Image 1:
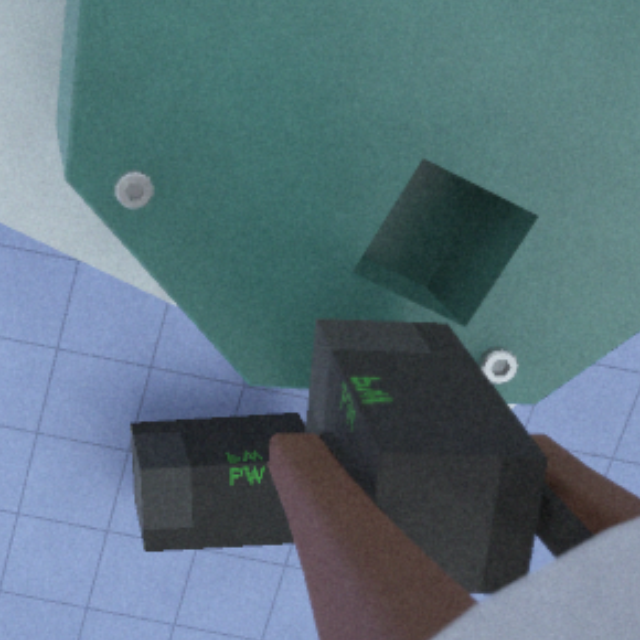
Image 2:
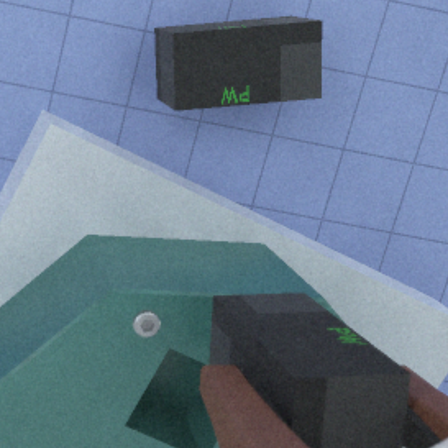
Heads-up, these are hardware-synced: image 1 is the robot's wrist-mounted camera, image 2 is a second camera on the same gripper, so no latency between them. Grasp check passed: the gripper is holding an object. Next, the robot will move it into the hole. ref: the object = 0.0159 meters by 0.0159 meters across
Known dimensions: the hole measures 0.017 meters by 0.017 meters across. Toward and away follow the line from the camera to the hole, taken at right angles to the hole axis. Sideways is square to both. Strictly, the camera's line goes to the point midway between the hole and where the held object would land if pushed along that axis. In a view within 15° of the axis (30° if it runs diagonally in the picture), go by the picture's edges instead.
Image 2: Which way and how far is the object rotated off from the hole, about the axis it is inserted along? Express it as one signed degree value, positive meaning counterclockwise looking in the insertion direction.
+26°
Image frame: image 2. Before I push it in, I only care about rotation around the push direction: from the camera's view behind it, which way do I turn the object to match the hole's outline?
Clockwise
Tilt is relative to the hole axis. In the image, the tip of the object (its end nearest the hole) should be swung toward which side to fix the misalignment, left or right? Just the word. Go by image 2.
right
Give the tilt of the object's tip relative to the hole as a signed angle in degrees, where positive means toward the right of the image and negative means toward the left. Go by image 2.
-4°
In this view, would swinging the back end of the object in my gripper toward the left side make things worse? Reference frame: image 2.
No
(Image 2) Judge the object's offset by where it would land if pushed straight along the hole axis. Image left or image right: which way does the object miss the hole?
Image right
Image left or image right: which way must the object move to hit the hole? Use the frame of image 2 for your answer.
Image left
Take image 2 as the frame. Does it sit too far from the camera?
No.
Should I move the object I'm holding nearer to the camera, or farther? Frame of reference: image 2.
I should move it farther.
